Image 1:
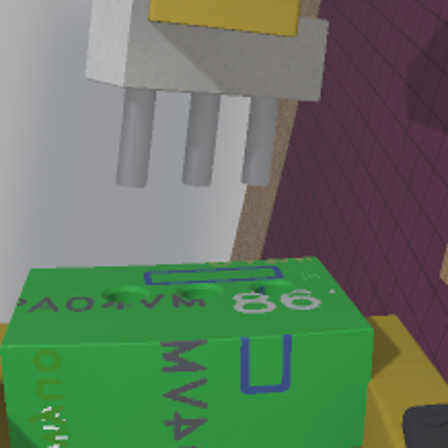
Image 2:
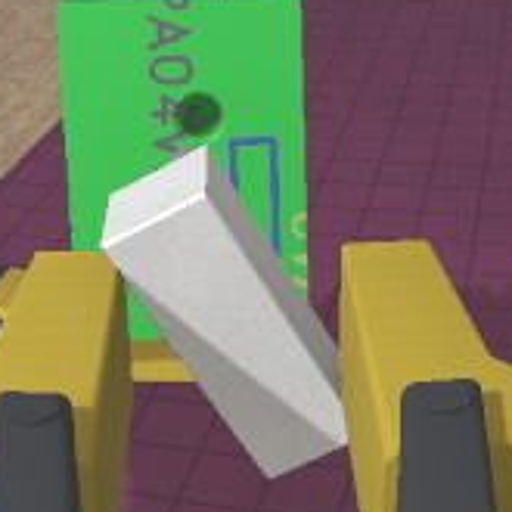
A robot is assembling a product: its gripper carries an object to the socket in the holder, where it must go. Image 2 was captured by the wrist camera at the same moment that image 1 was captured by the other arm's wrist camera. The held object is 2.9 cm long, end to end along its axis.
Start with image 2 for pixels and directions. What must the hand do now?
Tilt the object's rear end 8° toward the viewer, pivoting on its leading end. Roll it 28° clockwise, as seen from its rear end. Shift the object 4.6 mm to the left. Then push it straight in.
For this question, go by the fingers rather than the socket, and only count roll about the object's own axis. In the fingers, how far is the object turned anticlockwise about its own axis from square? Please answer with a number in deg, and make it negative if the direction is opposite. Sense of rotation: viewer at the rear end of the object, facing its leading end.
28
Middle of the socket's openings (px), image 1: (199, 291)
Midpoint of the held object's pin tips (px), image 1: (196, 183)
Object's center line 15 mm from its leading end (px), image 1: (206, 91)
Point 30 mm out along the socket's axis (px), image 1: (196, 105)
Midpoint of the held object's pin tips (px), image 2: (235, 233)
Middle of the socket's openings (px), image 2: (203, 196)
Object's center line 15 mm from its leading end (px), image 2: (237, 288)
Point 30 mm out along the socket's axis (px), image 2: (197, 268)
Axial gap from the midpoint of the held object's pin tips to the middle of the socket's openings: 16.7 mm
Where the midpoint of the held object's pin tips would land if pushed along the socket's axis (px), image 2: (235, 196)
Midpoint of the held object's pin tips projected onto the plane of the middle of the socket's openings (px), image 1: (197, 281)
